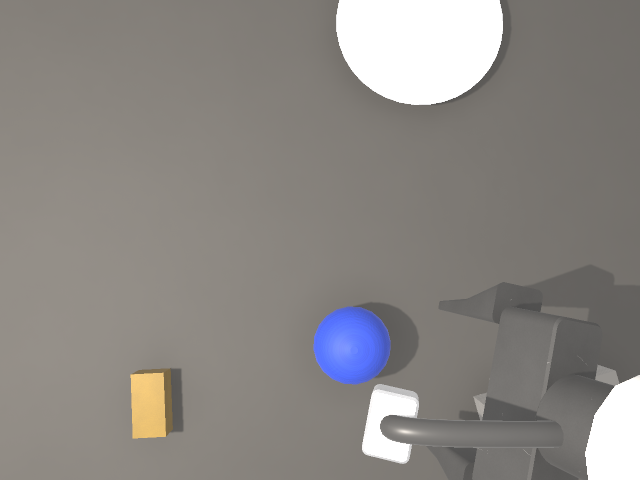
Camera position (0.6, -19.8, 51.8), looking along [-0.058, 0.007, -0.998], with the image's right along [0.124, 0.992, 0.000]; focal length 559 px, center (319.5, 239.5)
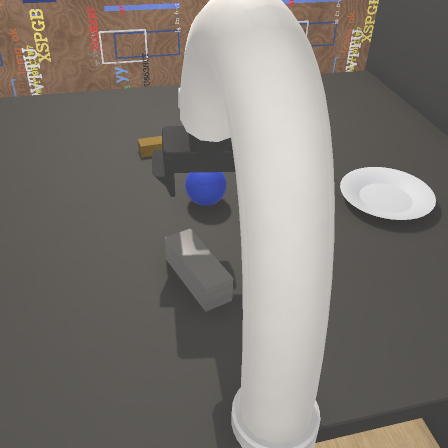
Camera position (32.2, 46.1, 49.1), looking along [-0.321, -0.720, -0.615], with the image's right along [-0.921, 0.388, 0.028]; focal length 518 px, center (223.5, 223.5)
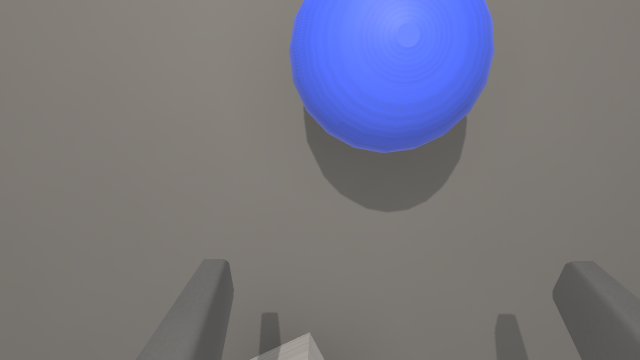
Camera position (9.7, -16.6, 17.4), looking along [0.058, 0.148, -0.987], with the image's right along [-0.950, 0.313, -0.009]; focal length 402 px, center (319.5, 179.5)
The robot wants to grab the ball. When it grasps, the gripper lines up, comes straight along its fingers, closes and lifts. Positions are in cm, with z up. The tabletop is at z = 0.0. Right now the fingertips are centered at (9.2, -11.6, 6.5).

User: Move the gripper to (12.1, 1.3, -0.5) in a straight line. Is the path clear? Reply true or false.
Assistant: false
